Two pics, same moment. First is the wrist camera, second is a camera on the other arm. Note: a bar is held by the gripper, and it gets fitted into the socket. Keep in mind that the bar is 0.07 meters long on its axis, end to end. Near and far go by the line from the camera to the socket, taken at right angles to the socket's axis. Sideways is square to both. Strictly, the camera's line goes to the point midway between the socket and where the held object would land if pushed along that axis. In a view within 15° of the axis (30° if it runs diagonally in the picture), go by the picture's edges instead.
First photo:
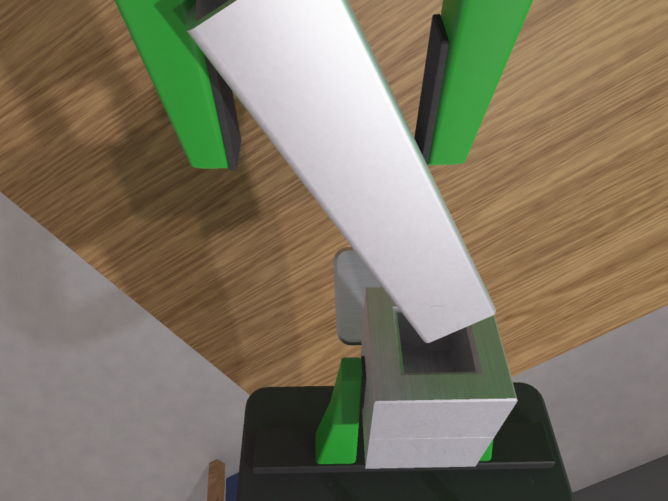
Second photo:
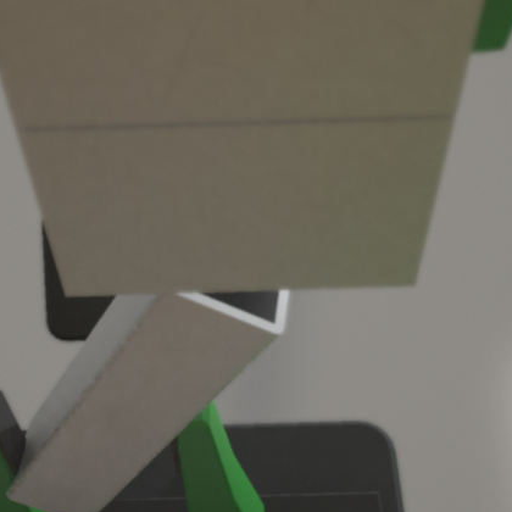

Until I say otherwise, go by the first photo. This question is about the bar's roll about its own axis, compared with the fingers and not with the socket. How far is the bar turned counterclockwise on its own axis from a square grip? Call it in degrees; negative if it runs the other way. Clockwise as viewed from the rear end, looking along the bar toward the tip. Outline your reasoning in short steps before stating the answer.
Across its tip, its midline runs from (413, 313) to (482, 282)
Square in the fingers, that would run from (412, 308) to (484, 288)
So it's rolled about 11° counterclockwise
So: 11

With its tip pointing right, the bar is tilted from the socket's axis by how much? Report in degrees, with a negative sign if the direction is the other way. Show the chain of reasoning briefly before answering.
Tip at (447, 298)
50 mm back along its center line: (335, 112)
If it were straight, that would be at (514, 66)
The difference has a component of 157.8 px left
At about 7.8 px/mm, that's 157.8 / 7.8 = 20.2 mm
Its rear end leans asin(20.2 / 50) = 24° that way, so its tip points right
So: 24

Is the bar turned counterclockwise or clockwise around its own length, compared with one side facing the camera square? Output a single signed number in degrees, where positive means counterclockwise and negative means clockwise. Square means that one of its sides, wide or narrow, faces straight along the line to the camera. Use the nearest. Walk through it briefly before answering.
Across its tip, its midline runs from (413, 313) to (482, 282)
Square to the camera, that would run from (414, 317) to (480, 279)
So it's rolled about 6° clockwise
So: -6

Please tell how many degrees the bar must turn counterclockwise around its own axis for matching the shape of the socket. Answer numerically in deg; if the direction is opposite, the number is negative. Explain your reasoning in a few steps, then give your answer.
Across its tip, its midline runs from (413, 313) to (482, 282)
Matched to the socket, that would run from (412, 308) to (484, 288)
So it's rolled about 10° counterclockwise
So: -10

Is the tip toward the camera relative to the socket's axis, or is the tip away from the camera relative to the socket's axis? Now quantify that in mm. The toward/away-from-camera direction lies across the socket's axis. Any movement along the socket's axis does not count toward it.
Toward, 2.1 mm

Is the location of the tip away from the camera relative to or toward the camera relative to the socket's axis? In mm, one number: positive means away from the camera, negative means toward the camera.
-2.1

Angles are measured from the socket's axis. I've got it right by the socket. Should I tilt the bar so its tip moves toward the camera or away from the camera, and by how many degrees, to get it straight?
Tip toward the camera, 12°
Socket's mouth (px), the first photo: (435, 338)
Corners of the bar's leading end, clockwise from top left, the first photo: (403, 285), (468, 255), (498, 313), (424, 344)
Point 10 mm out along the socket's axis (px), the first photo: (442, 314)
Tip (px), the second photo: (233, 260)
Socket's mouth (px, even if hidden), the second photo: (236, 165)
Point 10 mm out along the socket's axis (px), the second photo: (238, 227)
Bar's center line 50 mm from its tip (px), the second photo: (96, 425)
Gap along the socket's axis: 18.7 mm
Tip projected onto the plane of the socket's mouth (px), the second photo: (229, 150)
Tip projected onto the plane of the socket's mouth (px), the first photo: (433, 346)
